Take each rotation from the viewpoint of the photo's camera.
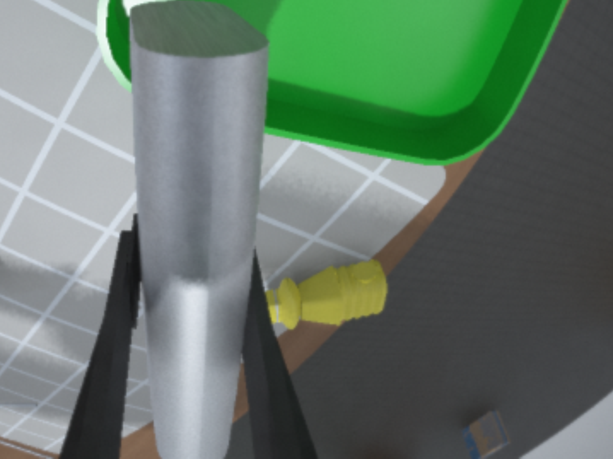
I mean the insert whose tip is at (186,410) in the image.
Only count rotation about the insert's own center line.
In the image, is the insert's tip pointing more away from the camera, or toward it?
Away

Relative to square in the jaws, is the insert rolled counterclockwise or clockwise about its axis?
Counterclockwise
